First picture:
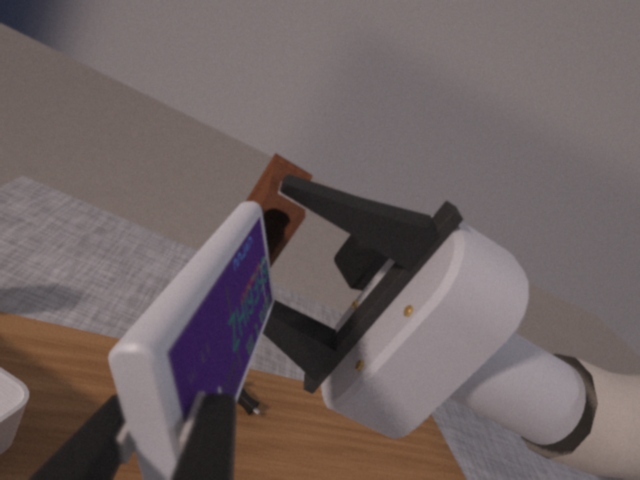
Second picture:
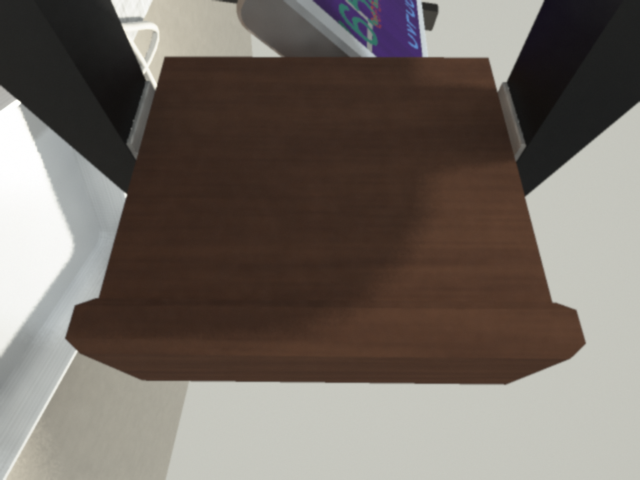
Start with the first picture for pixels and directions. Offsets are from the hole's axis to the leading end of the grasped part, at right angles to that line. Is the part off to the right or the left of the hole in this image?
The right

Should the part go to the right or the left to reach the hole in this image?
The left

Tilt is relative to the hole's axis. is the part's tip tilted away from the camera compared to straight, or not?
yes

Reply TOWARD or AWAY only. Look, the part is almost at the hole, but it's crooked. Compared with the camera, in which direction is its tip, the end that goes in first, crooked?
AWAY

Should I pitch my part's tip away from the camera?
No.

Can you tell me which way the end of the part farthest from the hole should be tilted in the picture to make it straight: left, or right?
Right

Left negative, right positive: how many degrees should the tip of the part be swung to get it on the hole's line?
-7°

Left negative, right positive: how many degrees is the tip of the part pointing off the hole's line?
7°

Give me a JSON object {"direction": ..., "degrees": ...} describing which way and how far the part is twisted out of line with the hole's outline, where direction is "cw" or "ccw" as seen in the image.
{"direction": "ccw", "degrees": 39}

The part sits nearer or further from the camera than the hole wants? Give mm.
Nearer, 3 mm.

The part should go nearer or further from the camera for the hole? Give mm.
Further, 3 mm.

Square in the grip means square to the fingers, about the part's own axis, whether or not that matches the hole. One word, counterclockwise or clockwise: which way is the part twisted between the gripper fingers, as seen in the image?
counterclockwise
